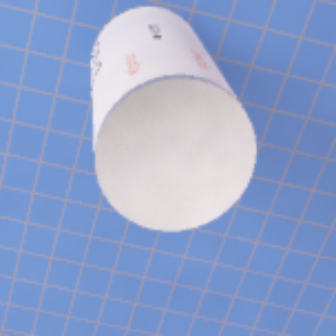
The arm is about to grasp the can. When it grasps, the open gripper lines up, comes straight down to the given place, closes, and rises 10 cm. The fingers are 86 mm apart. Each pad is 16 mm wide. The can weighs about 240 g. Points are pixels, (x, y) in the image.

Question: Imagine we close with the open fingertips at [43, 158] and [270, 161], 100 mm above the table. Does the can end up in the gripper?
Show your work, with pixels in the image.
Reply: Way in: clear.
The fingers overlap it by 34 mm from their tips.
Width at the pads: 51 mm
Once gripped, the pads press on it about 15° from head-on.
Weight: about 240 g
Center of mass: [157, 101], 13 mm horizontally from the middle of where it's gripped
The pads can hold that.
Answer: Yes
